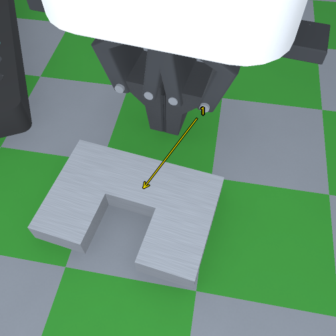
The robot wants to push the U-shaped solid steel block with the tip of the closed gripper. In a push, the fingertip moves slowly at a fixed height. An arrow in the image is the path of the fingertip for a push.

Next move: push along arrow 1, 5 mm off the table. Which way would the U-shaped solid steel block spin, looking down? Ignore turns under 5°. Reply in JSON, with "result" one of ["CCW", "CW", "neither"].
{"result": "neither"}
